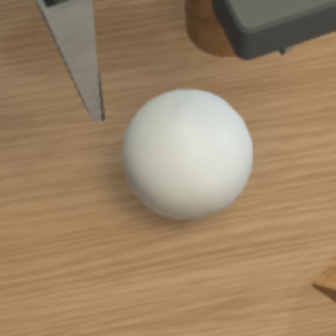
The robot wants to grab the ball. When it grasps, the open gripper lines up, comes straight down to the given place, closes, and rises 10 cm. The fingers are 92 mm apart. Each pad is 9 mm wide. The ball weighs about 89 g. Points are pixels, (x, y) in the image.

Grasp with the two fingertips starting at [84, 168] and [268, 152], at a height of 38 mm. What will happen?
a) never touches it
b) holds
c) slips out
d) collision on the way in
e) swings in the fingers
b
